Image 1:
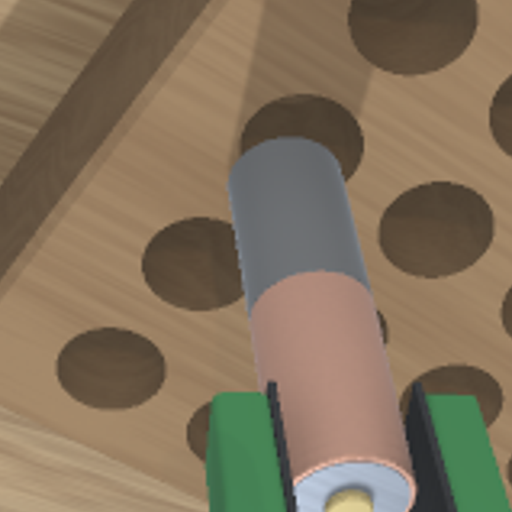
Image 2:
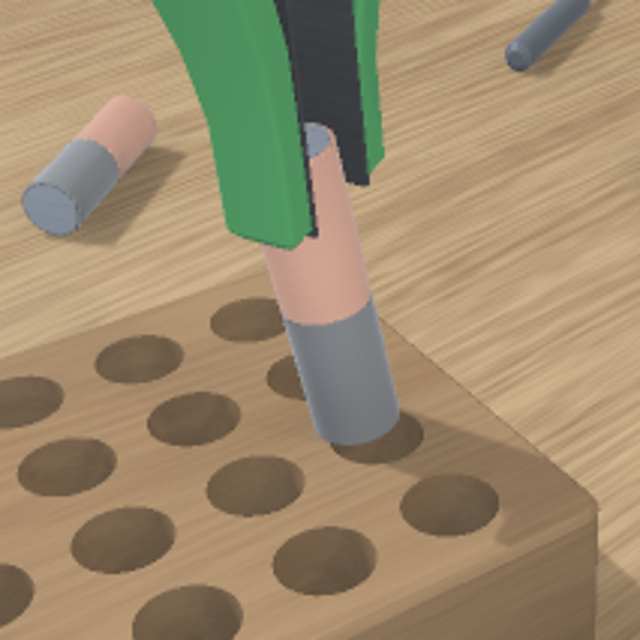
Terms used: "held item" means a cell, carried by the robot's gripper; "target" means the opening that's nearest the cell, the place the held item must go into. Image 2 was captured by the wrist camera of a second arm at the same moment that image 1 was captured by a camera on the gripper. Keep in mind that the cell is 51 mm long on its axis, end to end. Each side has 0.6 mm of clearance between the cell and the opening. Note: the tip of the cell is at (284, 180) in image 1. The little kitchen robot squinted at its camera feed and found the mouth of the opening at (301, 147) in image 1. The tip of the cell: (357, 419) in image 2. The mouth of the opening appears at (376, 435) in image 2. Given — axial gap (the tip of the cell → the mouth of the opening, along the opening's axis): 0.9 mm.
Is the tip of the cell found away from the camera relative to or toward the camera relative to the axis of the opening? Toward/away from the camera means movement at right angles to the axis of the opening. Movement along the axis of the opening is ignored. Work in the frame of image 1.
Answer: away

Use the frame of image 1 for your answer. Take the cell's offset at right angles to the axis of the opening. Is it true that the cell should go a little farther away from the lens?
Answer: No

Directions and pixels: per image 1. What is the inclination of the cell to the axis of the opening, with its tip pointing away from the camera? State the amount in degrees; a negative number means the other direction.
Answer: -6

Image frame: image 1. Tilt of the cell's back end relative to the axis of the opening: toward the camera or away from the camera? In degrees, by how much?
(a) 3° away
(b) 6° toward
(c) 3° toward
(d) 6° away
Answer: d

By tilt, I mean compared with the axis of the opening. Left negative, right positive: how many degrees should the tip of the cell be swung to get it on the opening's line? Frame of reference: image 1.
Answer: 3°

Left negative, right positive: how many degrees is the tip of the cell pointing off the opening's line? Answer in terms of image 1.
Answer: -3°

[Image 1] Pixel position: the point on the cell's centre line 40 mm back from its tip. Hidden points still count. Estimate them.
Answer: (333, 427)

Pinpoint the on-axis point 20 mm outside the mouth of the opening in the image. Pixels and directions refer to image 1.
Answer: (315, 245)

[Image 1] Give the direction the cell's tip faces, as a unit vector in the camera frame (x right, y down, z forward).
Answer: [-0.02, -0.79, 0.62]

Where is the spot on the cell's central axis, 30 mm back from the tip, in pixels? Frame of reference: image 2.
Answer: (316, 264)

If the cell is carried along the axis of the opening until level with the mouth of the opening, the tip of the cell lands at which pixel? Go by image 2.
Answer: (358, 423)

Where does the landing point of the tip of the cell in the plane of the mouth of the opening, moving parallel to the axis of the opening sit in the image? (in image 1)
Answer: (283, 176)

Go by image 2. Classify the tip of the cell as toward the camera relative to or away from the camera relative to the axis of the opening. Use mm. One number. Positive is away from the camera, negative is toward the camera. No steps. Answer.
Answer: 4

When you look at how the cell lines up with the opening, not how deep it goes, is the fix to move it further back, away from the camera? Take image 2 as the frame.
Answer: No
